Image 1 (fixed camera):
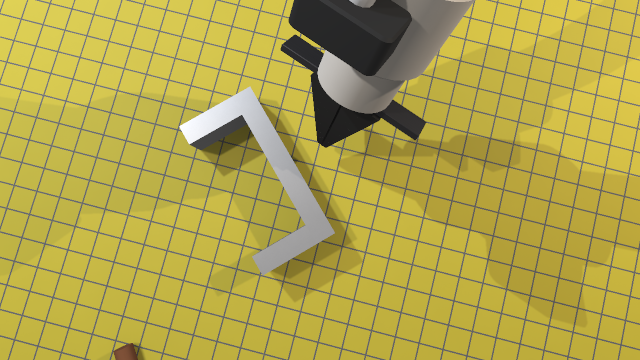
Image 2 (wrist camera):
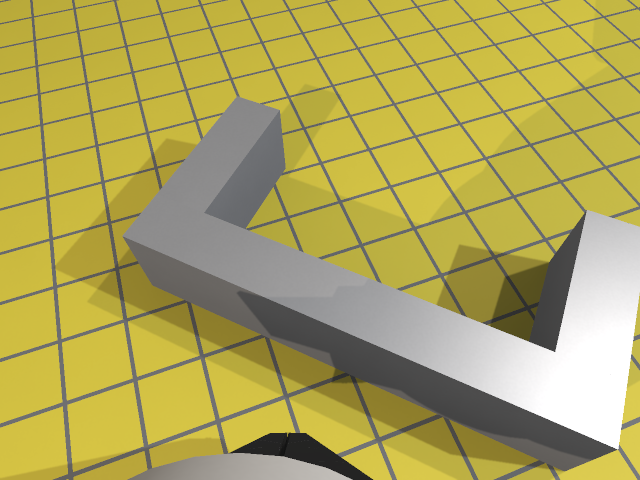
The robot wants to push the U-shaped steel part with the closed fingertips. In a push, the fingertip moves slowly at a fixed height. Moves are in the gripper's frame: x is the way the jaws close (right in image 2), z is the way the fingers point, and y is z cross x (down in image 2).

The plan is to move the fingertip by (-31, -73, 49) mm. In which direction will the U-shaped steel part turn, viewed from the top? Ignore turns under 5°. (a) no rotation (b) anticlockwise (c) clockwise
c

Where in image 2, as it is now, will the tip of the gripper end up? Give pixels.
(210, 184)

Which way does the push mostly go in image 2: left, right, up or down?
up

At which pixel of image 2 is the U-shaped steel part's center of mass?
(367, 287)

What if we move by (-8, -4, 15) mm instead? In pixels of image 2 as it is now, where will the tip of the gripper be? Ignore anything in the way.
(265, 404)

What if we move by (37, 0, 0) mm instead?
(428, 439)

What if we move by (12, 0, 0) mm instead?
(334, 440)
